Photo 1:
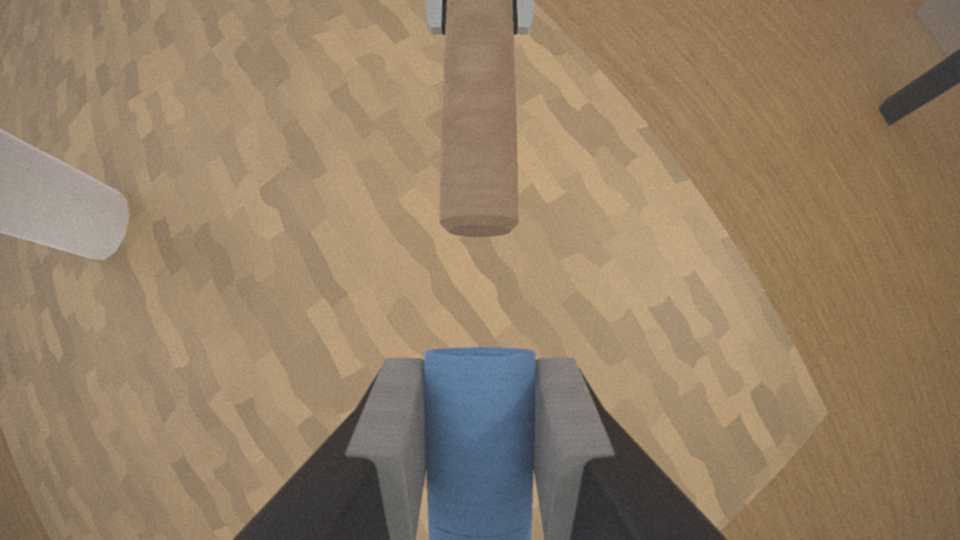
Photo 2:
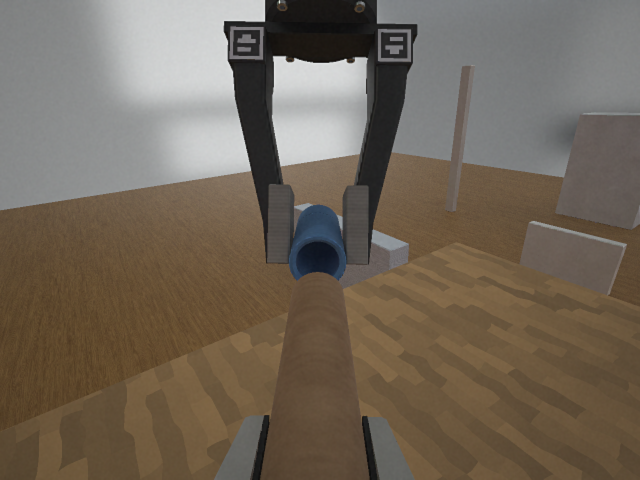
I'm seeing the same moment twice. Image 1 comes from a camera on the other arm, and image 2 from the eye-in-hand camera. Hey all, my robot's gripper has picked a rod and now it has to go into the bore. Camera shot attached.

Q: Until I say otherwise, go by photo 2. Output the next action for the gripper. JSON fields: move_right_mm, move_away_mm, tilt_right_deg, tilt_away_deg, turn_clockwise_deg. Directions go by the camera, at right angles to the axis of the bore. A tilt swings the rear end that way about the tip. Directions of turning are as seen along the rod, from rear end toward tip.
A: {"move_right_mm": -0.2, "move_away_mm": -0.1, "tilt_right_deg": 0, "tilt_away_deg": 0, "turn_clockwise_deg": 0}
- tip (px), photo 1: (479, 231)
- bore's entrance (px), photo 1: (480, 351)
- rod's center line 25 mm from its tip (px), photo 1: (479, 133)
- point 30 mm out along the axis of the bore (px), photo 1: (480, 222)
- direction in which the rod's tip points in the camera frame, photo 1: [0.00, 1.00, -0.10]
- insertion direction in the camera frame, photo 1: [0.00, 1.00, -0.10]
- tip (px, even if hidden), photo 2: (317, 293)
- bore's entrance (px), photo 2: (317, 263)
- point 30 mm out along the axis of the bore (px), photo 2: (317, 296)
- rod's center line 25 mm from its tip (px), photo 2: (317, 333)
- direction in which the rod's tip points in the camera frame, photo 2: [0.00, -0.32, 0.95]
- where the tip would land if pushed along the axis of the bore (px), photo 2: (318, 263)
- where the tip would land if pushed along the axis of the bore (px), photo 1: (479, 351)
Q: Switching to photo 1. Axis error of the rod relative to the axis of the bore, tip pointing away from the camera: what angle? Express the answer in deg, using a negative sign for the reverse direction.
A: 0
